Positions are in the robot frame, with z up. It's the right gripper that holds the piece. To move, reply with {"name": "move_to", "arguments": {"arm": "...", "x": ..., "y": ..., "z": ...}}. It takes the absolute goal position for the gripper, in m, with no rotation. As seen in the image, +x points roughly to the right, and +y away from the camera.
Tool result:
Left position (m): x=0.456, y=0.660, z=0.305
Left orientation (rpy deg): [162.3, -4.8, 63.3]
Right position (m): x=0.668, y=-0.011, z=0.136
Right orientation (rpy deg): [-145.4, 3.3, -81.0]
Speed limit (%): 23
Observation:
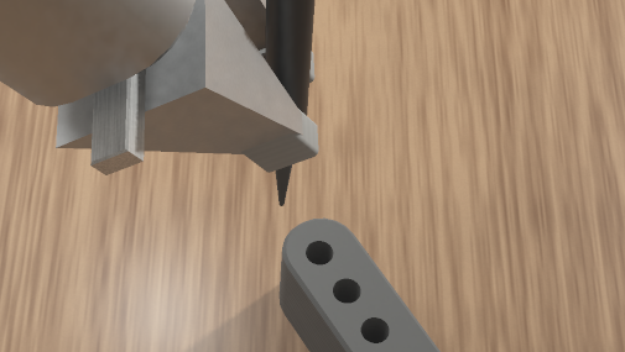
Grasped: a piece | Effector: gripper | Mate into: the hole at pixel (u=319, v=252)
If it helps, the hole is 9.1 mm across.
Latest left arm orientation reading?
[162.3, -4.8, 63.3]
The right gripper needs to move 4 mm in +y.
{"name": "move_to", "arguments": {"arm": "right", "x": 0.668, "y": -0.007, "z": 0.136}}
